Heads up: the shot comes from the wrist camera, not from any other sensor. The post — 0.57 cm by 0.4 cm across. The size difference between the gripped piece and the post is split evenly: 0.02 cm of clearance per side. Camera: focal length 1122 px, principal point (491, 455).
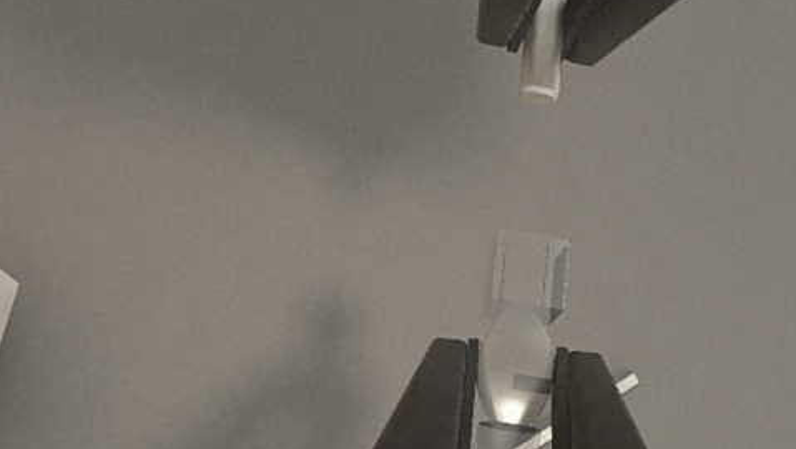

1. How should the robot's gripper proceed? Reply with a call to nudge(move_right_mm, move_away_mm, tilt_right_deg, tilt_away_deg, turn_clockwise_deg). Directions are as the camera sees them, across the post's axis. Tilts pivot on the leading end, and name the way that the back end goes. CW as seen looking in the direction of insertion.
nudge(-0.1, -3.7, 1, -2, 0)

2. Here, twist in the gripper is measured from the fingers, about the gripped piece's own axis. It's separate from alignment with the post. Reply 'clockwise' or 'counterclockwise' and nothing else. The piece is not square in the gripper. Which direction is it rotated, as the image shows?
clockwise

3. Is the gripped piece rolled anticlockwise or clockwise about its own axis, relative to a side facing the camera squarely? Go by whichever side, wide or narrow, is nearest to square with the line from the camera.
clockwise
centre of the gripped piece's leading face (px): (527, 242)
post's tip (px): (538, 98)
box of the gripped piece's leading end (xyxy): [485, 225, 570, 259]
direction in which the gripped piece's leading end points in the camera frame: [0.09, -0.97, 0.21]
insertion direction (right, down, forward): [0.08, -0.97, 0.24]
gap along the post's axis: 20.5 mm
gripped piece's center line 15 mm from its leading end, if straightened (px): (518, 343)
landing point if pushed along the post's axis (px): (537, 112)
